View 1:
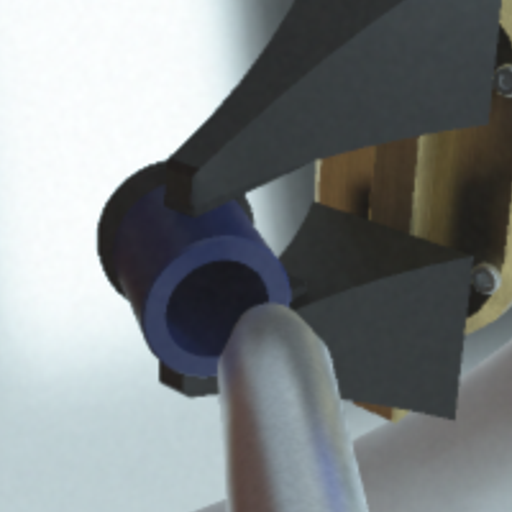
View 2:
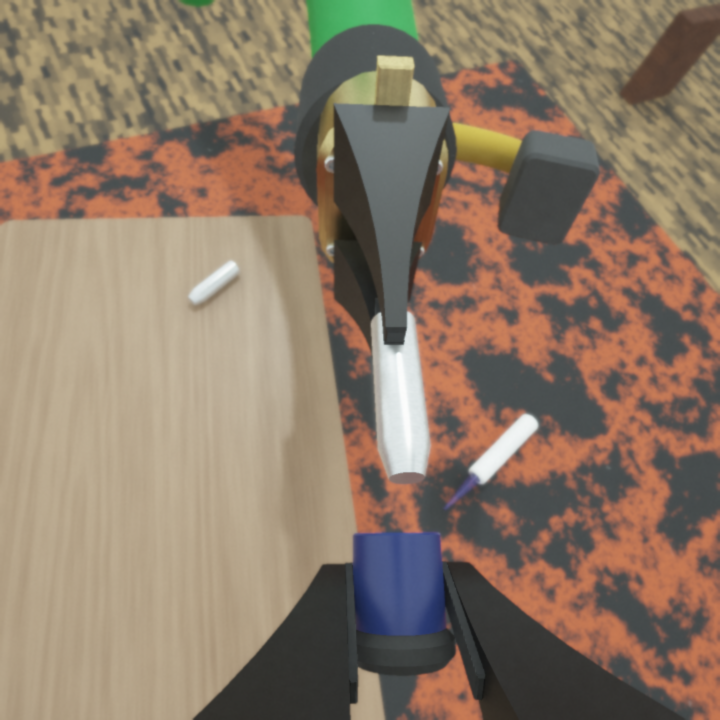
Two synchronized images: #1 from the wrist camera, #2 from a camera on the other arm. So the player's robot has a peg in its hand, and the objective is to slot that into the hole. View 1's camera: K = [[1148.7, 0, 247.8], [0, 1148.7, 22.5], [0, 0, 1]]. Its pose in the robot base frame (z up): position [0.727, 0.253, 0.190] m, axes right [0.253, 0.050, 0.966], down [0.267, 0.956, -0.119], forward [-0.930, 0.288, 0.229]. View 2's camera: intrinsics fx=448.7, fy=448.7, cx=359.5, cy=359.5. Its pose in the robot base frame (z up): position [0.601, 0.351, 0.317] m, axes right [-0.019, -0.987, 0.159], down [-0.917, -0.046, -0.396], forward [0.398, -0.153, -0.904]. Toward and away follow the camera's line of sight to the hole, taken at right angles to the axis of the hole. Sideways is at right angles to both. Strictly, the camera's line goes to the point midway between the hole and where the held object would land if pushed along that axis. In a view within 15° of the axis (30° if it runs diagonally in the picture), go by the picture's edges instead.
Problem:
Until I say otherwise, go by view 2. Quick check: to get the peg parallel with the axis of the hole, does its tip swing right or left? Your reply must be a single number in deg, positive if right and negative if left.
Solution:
-2
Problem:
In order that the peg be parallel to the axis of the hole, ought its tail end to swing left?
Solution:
no
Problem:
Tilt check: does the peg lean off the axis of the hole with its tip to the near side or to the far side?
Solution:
near side
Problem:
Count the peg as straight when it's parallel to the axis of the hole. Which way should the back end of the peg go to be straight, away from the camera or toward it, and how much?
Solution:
Toward the camera, 14 degrees.
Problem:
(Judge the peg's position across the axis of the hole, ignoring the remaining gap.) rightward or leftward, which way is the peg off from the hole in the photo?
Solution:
rightward
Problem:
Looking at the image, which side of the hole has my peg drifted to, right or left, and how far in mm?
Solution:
Right, 2.9 mm
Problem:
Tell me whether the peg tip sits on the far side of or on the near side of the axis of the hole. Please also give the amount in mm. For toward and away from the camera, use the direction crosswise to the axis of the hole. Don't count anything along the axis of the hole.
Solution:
near side, 2.3 mm
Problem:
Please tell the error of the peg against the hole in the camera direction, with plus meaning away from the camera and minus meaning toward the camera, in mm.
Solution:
-2.3 mm
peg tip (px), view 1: [269, 335]
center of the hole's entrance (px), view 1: [217, 309]
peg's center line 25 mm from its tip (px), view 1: [291, 478]
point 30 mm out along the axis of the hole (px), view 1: [302, 459]
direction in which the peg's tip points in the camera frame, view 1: [-0.07, -0.26, 0.96]
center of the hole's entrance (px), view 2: [396, 532]
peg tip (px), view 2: [406, 478]
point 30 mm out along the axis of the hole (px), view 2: [391, 399]
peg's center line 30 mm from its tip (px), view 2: [396, 365]
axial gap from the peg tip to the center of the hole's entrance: 11.2 mm
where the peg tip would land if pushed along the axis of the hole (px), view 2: [409, 532]
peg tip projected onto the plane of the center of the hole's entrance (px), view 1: [239, 288]
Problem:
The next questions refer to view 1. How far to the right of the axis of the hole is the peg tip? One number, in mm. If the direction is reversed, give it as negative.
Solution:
3.6
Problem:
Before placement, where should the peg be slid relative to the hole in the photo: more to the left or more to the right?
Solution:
It should be slid more to the left.
